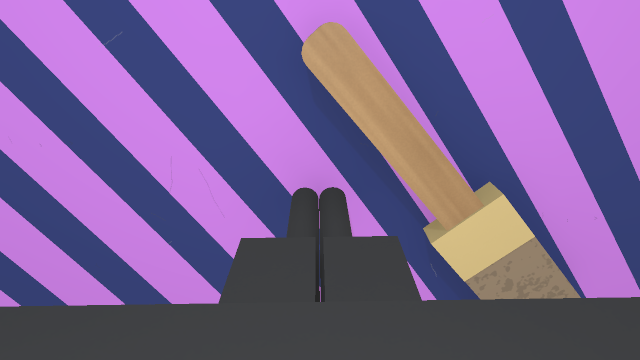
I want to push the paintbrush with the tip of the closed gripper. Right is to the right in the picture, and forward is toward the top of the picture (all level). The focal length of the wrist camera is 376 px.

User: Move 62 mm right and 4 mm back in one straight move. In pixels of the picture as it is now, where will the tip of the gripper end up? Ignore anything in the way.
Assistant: [465, 211]

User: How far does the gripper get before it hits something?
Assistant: About 33 mm

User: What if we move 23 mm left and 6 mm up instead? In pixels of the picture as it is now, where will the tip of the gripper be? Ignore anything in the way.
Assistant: [262, 210]
